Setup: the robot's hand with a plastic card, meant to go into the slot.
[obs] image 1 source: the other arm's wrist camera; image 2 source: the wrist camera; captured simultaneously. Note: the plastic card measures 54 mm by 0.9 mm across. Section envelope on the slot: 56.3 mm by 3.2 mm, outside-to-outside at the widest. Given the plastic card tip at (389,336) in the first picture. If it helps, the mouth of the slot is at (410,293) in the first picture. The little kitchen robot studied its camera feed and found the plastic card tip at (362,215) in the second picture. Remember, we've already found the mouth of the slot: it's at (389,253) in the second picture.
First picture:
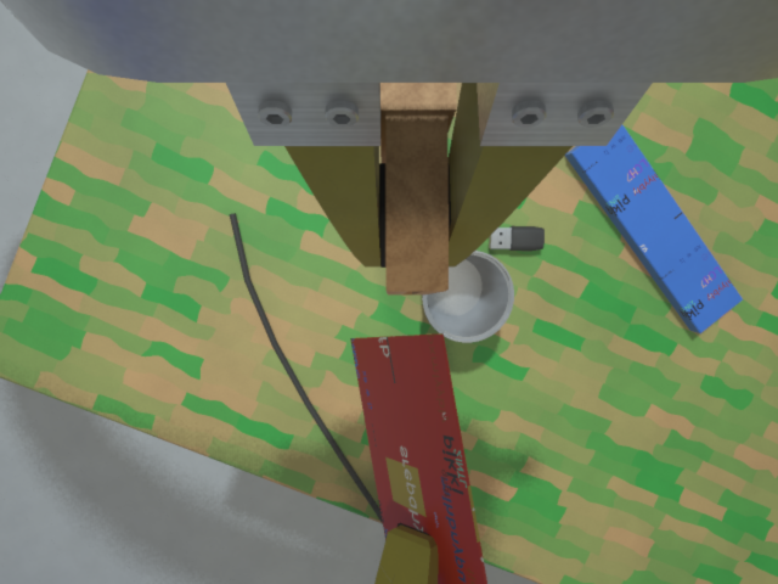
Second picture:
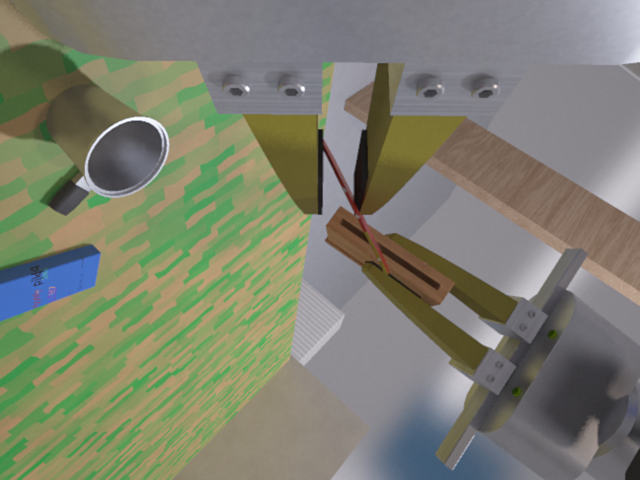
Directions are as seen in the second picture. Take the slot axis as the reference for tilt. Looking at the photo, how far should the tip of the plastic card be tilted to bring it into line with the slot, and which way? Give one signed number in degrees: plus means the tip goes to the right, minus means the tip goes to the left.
-6°
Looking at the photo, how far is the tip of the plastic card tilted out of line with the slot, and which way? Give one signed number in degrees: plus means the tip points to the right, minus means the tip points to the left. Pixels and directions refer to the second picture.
6°
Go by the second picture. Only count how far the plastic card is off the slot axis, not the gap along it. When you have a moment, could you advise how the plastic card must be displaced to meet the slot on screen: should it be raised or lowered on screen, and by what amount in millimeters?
Lowered, 16 mm
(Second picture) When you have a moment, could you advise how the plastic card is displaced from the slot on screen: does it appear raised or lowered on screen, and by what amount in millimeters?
Raised, 16 mm
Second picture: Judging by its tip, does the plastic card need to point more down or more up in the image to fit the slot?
down
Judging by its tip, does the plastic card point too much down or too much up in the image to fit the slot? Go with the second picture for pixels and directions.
up
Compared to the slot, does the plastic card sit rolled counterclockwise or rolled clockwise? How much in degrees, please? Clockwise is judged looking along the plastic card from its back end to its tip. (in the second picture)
Clockwise, 29°
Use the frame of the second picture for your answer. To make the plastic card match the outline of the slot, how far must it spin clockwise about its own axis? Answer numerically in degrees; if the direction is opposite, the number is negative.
-29
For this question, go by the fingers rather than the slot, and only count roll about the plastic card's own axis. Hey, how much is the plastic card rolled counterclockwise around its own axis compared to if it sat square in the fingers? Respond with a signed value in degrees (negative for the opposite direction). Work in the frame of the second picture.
27
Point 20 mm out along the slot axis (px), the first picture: (410,371)
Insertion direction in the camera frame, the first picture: [0.00, -1.00, 0.02]
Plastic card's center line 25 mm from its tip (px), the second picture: (358,209)
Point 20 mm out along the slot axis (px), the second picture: (393,246)
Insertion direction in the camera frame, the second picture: [0.06, 0.19, 0.98]
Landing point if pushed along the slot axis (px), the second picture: (361,221)
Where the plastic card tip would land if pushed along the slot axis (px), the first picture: (389,294)
